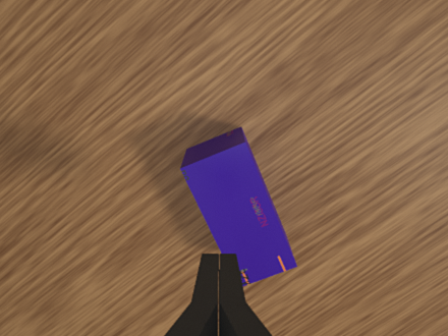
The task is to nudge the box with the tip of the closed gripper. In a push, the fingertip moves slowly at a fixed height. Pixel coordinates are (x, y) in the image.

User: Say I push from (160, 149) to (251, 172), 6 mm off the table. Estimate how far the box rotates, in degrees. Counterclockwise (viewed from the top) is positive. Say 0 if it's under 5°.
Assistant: -50
